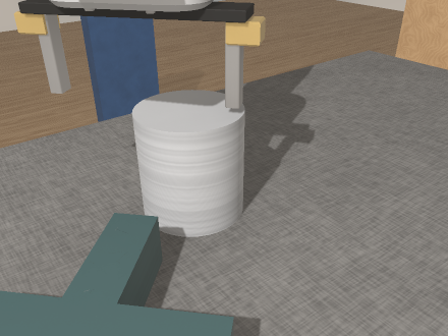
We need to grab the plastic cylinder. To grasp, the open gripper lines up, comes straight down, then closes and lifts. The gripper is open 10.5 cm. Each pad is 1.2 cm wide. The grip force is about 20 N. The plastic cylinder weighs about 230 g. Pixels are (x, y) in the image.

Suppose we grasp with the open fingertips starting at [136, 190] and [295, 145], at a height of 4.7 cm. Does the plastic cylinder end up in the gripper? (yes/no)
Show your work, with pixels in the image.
Way in: clear.
The fingers overlap it by 2.4 cm from their tips.
They meet a corner or a slope.
That's too steep for friction to hold.
Answer: no
